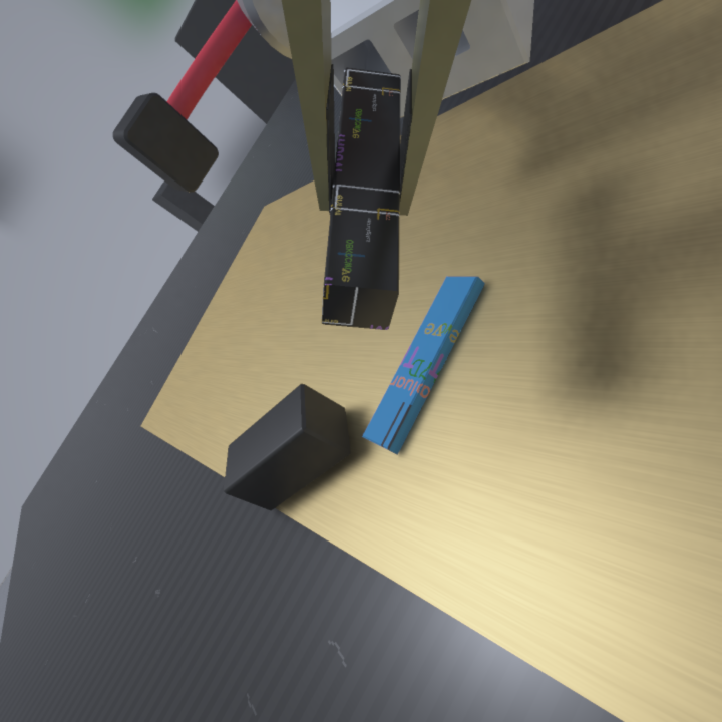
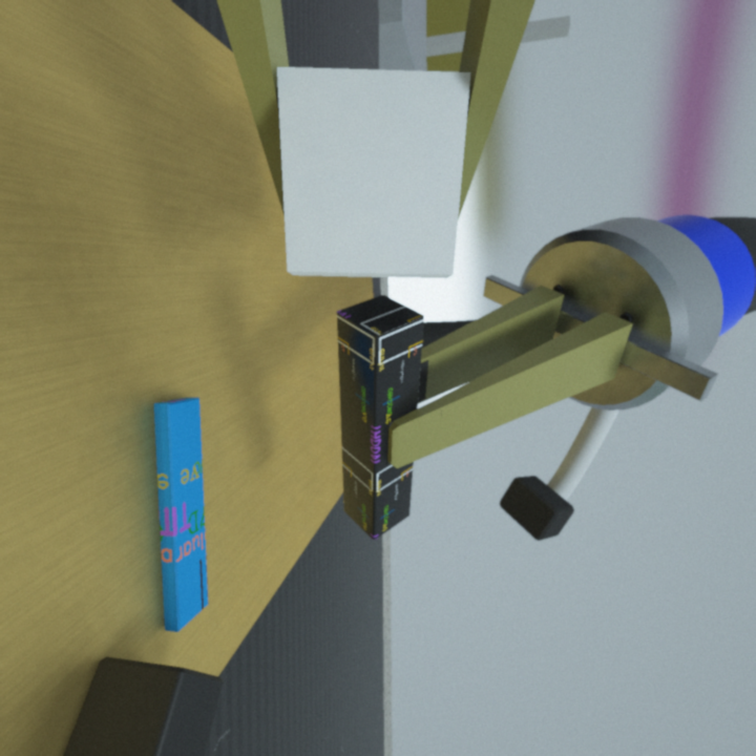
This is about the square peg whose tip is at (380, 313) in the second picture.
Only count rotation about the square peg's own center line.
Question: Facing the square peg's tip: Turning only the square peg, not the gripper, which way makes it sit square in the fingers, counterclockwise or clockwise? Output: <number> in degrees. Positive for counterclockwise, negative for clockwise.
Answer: -4
